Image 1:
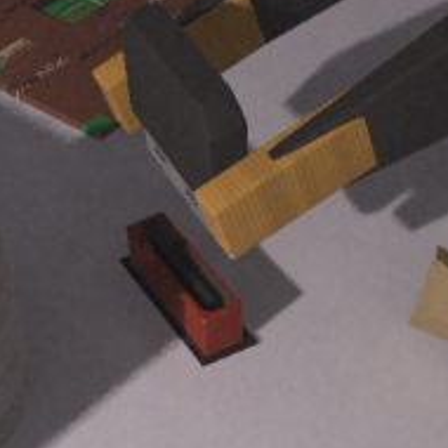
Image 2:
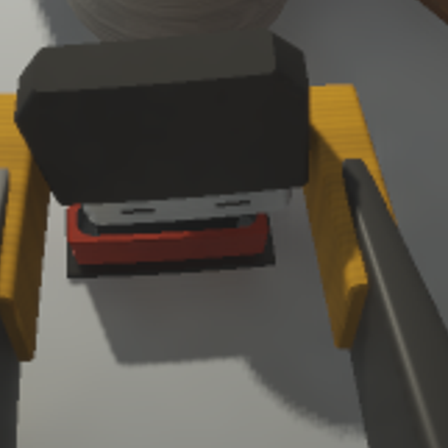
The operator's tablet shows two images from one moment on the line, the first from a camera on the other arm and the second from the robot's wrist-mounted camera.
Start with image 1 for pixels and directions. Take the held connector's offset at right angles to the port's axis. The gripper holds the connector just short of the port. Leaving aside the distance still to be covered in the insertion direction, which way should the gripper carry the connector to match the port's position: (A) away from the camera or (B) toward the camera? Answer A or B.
B
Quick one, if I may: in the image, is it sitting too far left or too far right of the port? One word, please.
right
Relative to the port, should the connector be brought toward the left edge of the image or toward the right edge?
It should be brought toward the left edge.
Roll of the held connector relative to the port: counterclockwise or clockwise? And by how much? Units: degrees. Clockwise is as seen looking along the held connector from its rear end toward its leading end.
Clockwise, 2°
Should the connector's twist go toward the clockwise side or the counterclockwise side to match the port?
counterclockwise
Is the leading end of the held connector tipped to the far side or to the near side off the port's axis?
Far side
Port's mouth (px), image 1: [181, 263]
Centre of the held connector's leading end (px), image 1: [191, 183]
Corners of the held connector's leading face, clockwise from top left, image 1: [143, 142], [169, 131], [242, 227], [214, 240]
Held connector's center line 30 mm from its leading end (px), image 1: [181, 85]
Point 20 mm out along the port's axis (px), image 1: [176, 199]
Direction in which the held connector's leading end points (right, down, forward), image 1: [0.14, 0.54, 0.83]
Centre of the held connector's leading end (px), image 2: [187, 201]
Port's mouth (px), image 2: [166, 215]
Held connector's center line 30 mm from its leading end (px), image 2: [162, 101]
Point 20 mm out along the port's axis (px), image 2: [163, 170]
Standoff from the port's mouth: 19.3 mm
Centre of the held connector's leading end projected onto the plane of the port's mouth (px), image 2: [188, 241]
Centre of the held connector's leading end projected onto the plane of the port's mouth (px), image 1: [195, 245]
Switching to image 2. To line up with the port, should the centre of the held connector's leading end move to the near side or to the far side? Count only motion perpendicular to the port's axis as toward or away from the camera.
Far side
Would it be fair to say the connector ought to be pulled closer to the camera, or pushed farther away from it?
pushed
